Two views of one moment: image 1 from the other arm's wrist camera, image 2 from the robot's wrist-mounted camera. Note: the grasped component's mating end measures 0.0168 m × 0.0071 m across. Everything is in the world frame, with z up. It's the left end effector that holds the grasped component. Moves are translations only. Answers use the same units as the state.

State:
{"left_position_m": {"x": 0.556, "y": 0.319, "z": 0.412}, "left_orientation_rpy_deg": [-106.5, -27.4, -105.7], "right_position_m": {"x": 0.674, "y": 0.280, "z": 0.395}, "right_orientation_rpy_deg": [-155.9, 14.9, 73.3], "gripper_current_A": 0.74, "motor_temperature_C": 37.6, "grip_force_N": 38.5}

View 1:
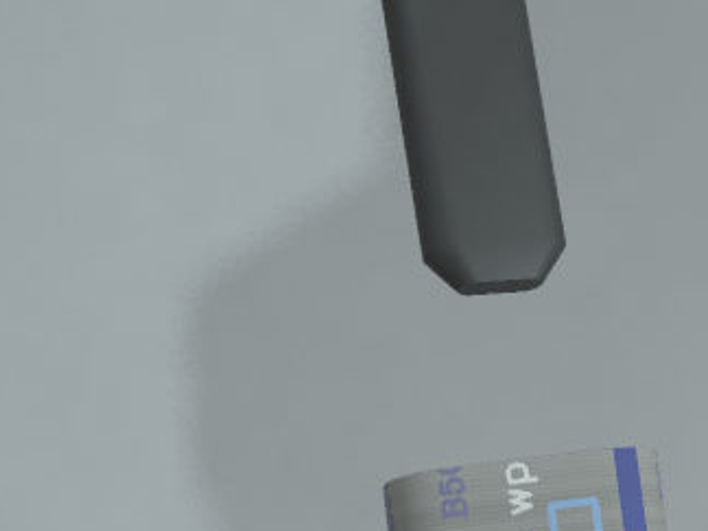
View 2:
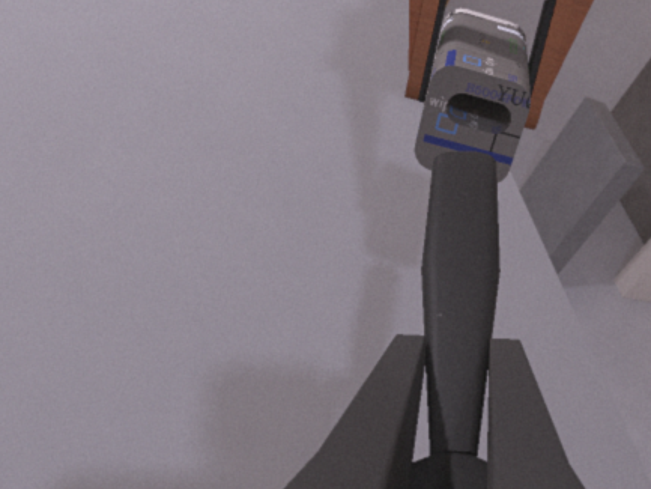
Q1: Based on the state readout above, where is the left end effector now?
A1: {"x": 0.556, "y": 0.319, "z": 0.412}
